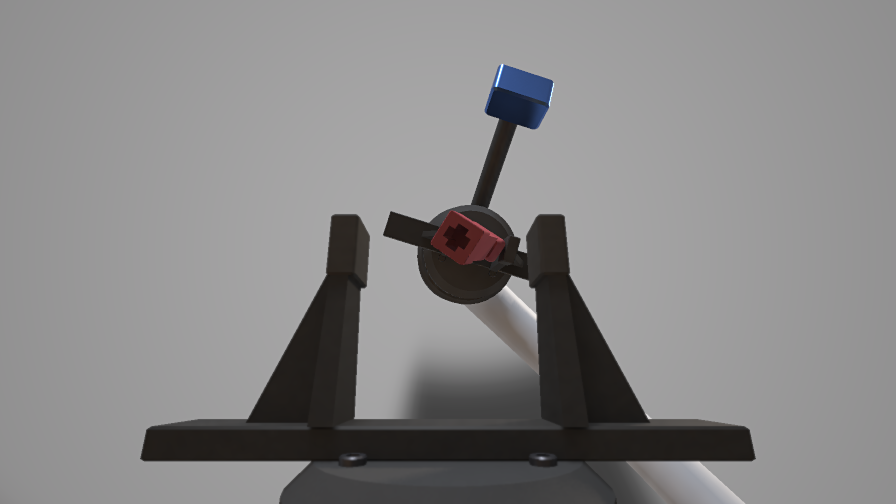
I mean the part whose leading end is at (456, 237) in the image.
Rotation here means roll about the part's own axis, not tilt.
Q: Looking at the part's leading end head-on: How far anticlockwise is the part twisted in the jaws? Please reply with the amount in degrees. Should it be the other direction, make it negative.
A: -16
